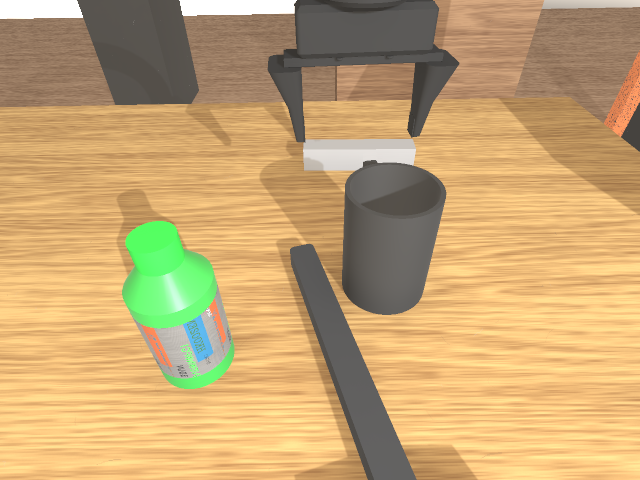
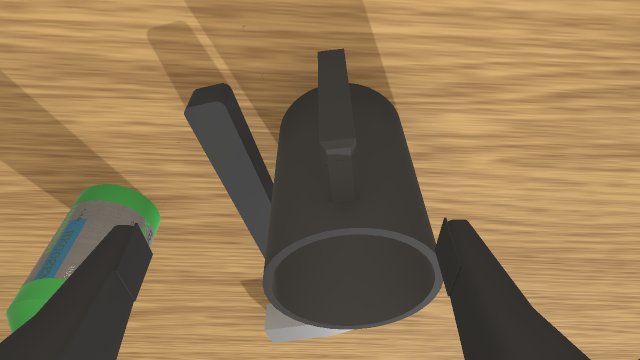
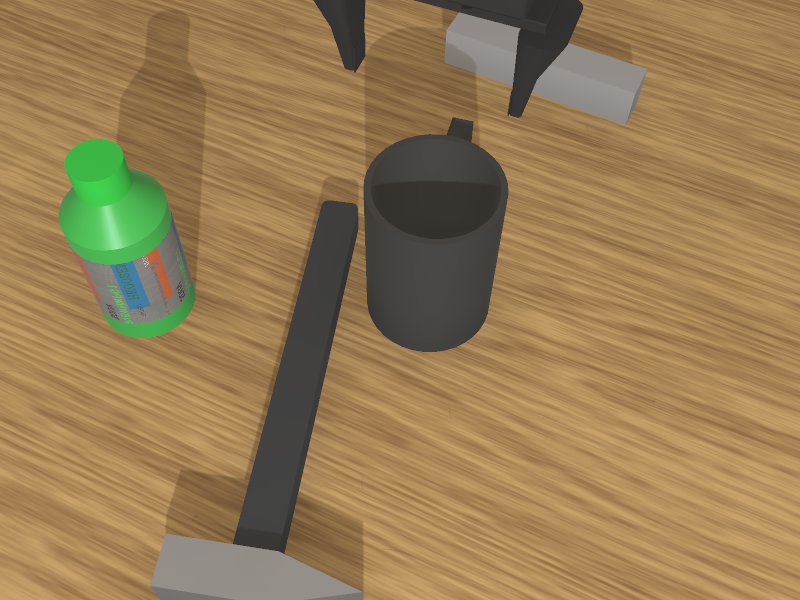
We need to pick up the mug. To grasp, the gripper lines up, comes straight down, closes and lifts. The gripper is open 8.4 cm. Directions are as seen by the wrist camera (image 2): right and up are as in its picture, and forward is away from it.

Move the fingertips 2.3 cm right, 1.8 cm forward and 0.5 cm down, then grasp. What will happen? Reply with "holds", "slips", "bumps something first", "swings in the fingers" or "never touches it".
never touches it

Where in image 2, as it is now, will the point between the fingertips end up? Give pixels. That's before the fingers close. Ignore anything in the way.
(366, 242)

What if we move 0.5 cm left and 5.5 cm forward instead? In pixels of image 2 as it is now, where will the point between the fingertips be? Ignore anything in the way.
(290, 217)

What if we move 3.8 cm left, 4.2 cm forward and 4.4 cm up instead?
(203, 110)
